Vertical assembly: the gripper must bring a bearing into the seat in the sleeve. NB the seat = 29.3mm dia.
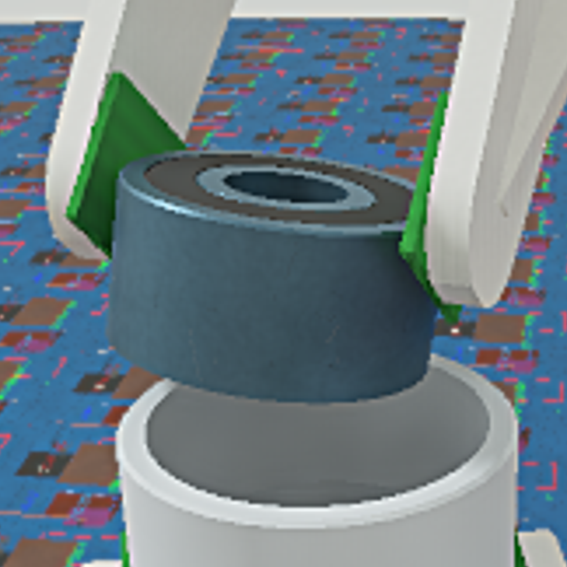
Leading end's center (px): [267, 342]

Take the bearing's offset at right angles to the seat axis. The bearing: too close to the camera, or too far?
Too far

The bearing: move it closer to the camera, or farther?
Closer

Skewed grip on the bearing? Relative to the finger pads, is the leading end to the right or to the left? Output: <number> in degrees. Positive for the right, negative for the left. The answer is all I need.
-6
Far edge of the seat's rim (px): [310, 349]

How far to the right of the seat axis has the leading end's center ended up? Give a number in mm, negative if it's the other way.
-3.9
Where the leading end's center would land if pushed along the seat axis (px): [269, 379]
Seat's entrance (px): [316, 420]

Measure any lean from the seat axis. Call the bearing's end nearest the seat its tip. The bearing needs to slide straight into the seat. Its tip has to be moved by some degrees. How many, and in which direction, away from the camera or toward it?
5 degrees, away from the camera.

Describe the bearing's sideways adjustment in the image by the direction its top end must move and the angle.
Left, 10°
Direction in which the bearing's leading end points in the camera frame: [-0.11, 0.89, 0.44]
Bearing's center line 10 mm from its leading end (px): [280, 234]
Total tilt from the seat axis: 11 degrees
